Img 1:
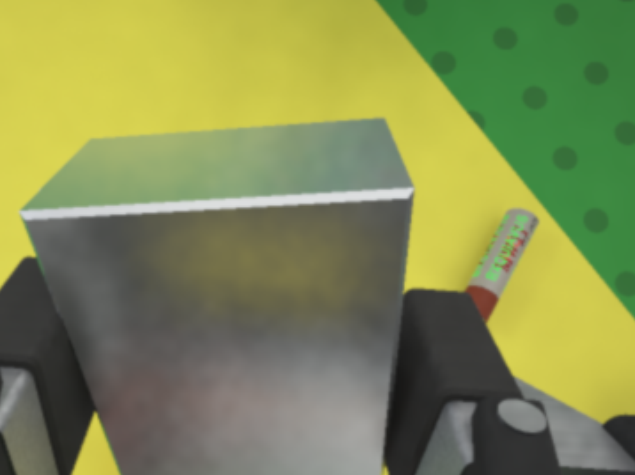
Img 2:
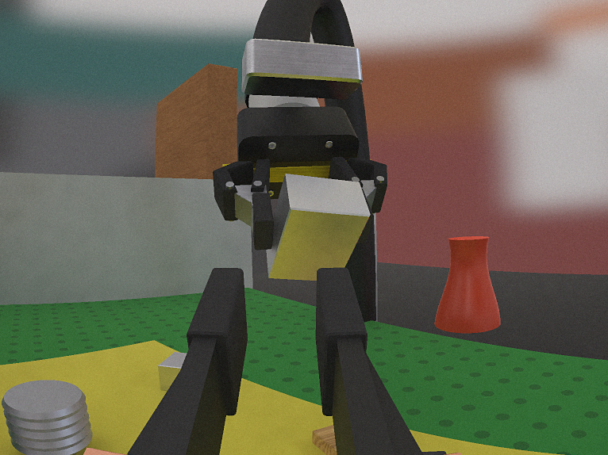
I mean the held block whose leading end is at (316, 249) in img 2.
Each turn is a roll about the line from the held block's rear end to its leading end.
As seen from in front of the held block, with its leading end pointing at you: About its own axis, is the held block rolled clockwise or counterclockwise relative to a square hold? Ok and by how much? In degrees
Clockwise, 9 degrees
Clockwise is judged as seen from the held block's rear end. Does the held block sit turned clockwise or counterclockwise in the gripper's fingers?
Counterclockwise
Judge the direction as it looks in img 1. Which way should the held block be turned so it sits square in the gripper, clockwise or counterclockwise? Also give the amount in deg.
Clockwise, 9 degrees
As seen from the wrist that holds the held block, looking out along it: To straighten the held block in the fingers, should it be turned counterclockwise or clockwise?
Clockwise
